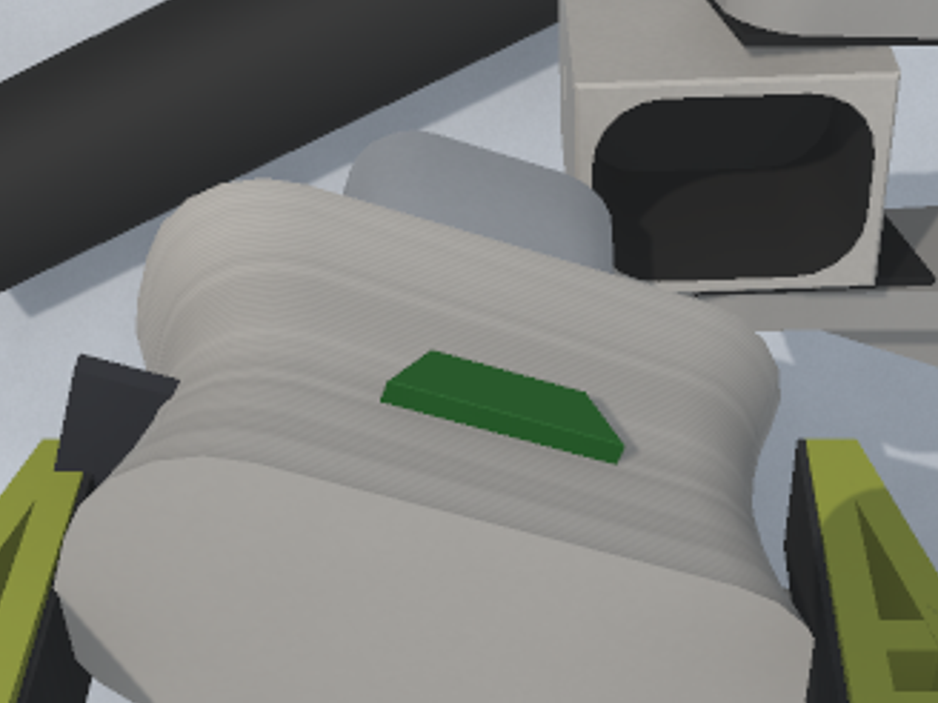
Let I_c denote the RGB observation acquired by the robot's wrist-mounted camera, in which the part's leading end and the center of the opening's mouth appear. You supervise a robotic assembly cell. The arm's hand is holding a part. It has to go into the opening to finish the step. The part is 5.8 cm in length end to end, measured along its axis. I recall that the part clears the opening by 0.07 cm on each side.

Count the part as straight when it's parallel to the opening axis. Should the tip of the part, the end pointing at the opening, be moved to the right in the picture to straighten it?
No
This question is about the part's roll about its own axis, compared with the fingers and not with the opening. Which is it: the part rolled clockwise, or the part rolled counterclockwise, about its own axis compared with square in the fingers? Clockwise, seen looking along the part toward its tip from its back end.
Clockwise
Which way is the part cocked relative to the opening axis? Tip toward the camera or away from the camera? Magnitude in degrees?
Toward, 1°
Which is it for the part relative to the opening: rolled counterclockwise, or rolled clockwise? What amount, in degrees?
Clockwise, 20°
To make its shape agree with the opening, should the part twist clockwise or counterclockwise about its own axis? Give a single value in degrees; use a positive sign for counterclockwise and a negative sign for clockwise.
+20
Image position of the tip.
(471, 230)
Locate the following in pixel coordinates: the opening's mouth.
(731, 191)
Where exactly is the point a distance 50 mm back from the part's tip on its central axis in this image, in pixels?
(451, 579)
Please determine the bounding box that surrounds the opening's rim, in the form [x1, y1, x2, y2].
[592, 93, 873, 281]
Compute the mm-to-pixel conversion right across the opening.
10.2
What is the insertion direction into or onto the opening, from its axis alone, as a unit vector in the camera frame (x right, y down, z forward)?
[-0.04, -0.67, 0.74]
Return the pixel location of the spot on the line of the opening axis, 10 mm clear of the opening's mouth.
(744, 245)
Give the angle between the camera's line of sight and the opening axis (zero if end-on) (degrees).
31°
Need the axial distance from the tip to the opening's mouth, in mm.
1.3 mm
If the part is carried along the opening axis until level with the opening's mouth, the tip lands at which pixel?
(471, 223)
